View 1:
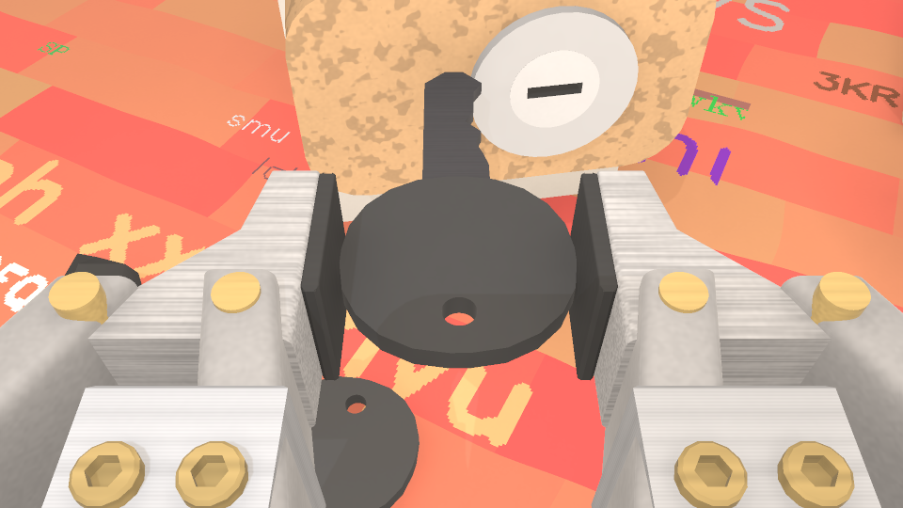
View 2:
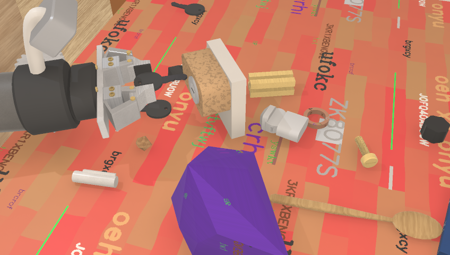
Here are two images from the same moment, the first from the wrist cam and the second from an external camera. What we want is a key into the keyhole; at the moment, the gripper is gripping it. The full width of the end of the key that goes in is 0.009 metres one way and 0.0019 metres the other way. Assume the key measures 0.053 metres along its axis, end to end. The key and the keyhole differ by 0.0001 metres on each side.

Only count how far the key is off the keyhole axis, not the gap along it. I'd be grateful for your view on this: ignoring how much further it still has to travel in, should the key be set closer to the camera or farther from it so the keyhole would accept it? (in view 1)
farther
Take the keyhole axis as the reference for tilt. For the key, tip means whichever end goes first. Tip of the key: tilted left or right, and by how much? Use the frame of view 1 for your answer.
Right by 8°
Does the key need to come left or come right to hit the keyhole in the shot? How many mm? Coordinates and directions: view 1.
Right, 14.3 mm
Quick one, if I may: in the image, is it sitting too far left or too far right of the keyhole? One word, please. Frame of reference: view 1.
left
